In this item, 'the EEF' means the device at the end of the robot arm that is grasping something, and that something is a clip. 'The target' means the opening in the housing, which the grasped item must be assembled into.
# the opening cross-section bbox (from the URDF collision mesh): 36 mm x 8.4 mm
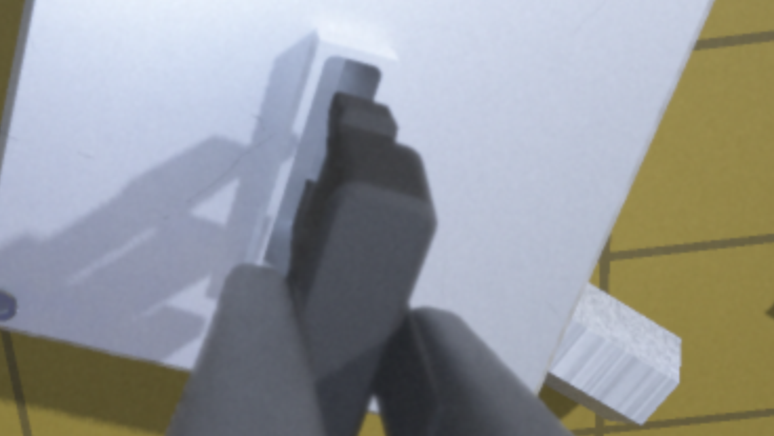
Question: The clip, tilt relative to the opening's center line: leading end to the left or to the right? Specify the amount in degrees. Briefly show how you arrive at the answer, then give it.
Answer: Leading end at (326, 209)
30 mm back along its center line: (327, 297)
If it were straight, that would be at (351, 304)
The difference has a component of 21.7 px to the left
At about 8.82 px/mm, that's 21.7 / 8.82 = 2.5 mm
Its rear end leans asin(2.5 / 30) = 5° that way, so its leading end points to the right
Final answer: 5° right
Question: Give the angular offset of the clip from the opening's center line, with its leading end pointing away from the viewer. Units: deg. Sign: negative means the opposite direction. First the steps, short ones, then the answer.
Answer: If it were straight, the clip would be seen about 22° from end-on
It's seen about 19° from end-on
Its rear end leans 22 - 19 = 3° toward the viewer, so its leading end points away from the viewer
Final answer: 3
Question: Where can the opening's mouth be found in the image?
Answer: (317, 180)
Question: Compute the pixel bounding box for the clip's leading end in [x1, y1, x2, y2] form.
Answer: [266, 89, 391, 318]
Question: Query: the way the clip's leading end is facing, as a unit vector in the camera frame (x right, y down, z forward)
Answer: [0.09, -0.44, 0.90]
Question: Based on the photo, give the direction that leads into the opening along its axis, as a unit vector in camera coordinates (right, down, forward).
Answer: [0.00, -0.46, 0.89]
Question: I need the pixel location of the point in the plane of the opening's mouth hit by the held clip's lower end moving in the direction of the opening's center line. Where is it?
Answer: (317, 178)
